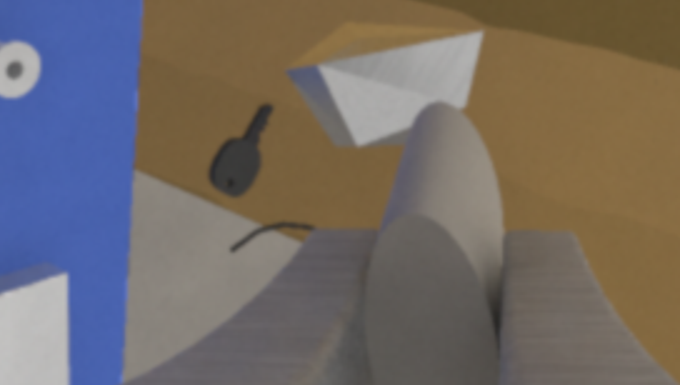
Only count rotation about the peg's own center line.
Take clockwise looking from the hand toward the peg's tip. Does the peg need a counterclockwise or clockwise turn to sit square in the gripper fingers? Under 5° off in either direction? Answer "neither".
clockwise
